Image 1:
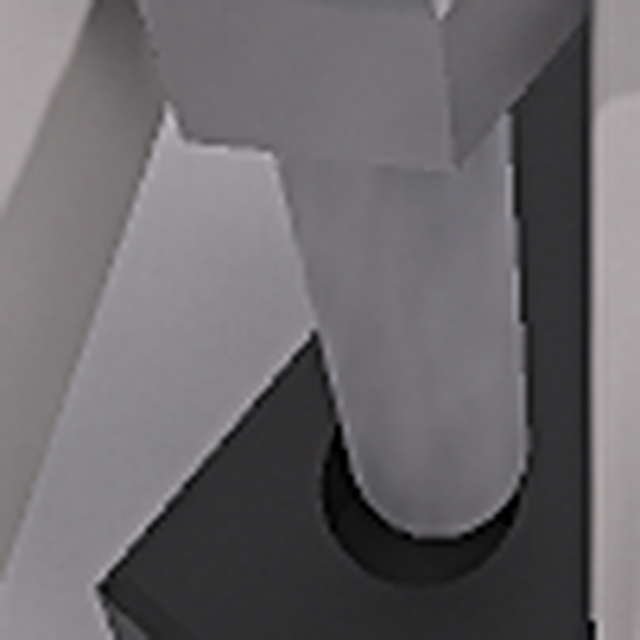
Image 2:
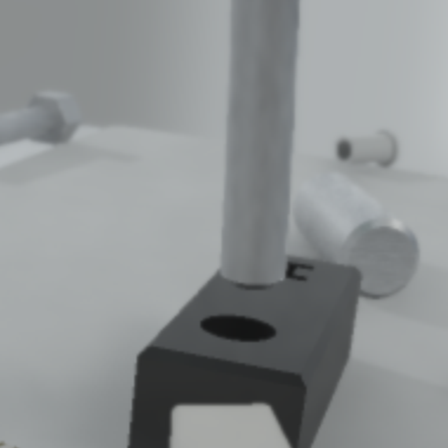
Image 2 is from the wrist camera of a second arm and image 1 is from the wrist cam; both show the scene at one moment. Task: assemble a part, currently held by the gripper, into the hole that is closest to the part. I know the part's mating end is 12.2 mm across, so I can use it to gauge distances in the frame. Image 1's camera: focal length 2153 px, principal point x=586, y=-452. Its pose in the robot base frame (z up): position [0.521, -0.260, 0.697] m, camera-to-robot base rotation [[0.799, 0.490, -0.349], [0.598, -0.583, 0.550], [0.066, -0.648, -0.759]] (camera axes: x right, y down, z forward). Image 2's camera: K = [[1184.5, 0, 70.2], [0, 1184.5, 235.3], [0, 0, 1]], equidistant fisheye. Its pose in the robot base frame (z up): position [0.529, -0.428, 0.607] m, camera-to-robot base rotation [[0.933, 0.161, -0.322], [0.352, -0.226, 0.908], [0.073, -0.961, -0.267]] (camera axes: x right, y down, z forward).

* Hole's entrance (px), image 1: x=421, y=480
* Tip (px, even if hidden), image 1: x=440, y=451
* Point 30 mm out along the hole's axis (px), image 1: x=425, y=326
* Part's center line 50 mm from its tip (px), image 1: x=391, y=129
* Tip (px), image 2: x=252, y=282
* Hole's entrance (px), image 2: x=238, y=328
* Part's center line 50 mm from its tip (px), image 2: x=265, y=11
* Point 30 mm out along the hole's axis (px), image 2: x=256, y=172
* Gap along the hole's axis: 0.93 cm
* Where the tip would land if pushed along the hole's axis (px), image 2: x=246, y=329
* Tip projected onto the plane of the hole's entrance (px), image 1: x=438, y=493
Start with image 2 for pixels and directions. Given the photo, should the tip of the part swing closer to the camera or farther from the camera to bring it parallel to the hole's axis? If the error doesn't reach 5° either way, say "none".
none
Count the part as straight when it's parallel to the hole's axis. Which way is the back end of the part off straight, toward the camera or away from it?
Toward the camera, by 2°.
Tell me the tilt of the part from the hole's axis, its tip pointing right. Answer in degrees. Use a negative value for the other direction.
3
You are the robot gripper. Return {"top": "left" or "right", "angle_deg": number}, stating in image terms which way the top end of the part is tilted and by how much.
{"top": "left", "angle_deg": 3}
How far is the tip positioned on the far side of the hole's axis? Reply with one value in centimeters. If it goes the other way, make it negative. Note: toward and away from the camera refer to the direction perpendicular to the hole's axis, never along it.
-0.02
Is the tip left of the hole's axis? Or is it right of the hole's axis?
Right
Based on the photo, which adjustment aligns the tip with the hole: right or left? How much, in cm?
Left, 0.15 cm
